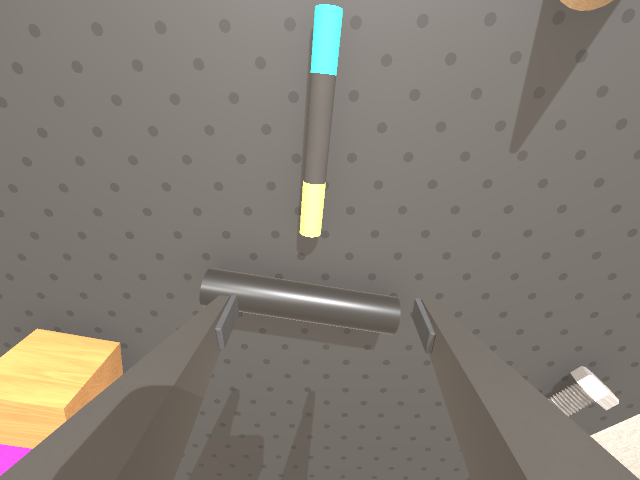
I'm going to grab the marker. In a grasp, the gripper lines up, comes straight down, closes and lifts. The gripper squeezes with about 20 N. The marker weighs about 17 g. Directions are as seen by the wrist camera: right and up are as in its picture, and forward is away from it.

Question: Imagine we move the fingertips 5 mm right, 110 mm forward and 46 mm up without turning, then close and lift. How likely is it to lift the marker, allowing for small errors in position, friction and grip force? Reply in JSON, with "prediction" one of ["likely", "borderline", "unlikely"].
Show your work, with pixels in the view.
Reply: Open fingertips: (284, 211) and (373, 212)
Their height above the table: 7 mm
Way in: clear.
The fingers overlap it by 9 mm from their tips.
Width at the pads: 16 mm
Once gripped, the pads press on it head-on.
Weight: about 17 g
Center of mass: (318, 137), 53 mm horizontally from the middle of where it's gripped
The pads can hold that.
Answer: {"prediction": "likely"}
